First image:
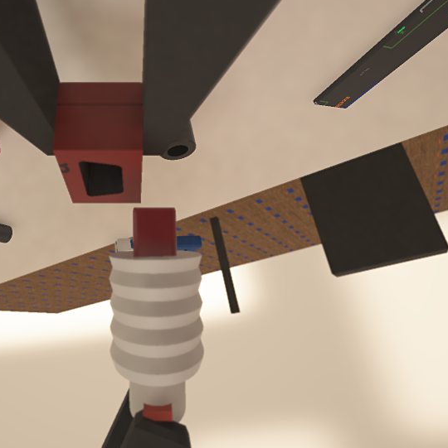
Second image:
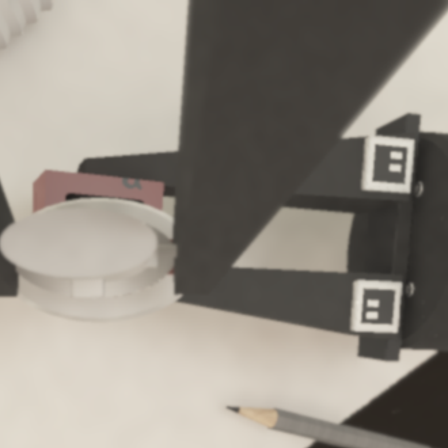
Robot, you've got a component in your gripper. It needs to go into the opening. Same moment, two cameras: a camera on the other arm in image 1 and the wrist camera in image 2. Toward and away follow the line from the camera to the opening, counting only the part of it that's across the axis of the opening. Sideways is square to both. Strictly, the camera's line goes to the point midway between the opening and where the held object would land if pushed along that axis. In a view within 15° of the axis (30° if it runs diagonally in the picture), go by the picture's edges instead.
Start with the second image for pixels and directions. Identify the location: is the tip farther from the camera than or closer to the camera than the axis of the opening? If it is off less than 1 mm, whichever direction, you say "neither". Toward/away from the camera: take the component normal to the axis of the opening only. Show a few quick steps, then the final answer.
The second image: tip at [109, 269], opening at [105, 217]
The first image: tip at [154, 209], opening at [102, 180]
Let g be the gap along the axis, d the offset away from the second image's camera, and s the offset downward in the second image
s ≈ 15.0 mm
In the second image it looks -5.0 mm out along the axis: 0.3 g + 0.95 d - 0.12 s = -5.0
In the first image it looks 8.3 mm out along the axis: 0.9 g - 0.4 d - 0.18 s = 8.3
Solving: g = 9.4 mm, d = -6.3 mm
Final answer: Closer
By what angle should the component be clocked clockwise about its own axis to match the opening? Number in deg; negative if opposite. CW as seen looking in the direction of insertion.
3
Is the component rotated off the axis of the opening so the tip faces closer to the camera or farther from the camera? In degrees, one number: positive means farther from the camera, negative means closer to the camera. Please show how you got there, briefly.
Tip at [109, 269]
50 mm back along its center line: [96, 258]
If it were straight, that would be at [170, 259]
The difference has a component of 66.9 px closer to the camera
At about 4.28 px/mm, that's 66.9 / 4.28 = 15.6 mm
Its back end leans asin(15.6 / 50) = 18° that way, so its tip points farther from the camera
Final answer: 18
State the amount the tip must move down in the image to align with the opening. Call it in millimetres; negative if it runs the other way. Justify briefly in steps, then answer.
Tip at [109, 269], opening at [105, 217]
Gap along the axis ≈ 9.5 mm
Pushed straight in, it lands at [100, 270]
Its miss has a component of 49.8 px down in the image
Scale that way ≈ 3.33 px/mm
Offset = 49.8 / 3.33 = 15.0 mm
Final answer: -15.0
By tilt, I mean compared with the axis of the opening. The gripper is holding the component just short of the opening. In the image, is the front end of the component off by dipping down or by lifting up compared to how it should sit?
down
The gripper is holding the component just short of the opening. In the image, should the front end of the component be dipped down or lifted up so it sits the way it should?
up
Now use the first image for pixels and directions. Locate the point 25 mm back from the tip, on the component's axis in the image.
[155, 290]
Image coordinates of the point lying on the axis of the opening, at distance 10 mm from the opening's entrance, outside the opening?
[102, 209]
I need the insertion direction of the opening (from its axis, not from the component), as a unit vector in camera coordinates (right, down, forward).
[0.00, -0.93, 0.37]
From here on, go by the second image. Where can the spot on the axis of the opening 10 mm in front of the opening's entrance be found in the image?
[114, 213]
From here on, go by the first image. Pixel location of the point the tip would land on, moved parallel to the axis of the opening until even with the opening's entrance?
[153, 181]
